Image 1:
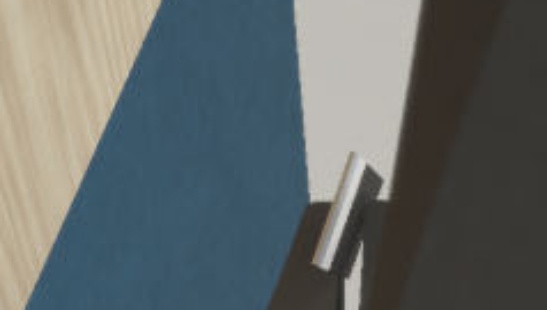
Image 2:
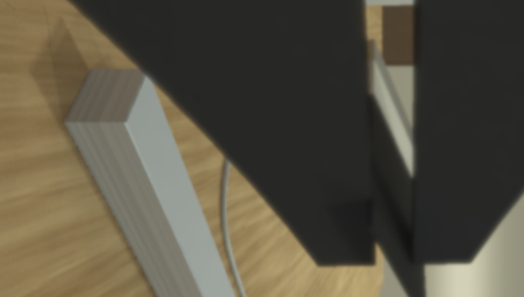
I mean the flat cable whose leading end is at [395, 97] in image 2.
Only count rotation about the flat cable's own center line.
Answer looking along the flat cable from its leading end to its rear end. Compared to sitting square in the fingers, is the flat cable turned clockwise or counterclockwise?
clockwise
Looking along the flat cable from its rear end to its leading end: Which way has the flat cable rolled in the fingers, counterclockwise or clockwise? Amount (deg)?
counterclockwise, 17°
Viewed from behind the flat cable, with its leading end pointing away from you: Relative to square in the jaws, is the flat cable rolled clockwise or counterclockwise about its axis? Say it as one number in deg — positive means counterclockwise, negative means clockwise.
17
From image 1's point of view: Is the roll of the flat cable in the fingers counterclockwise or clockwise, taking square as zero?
clockwise
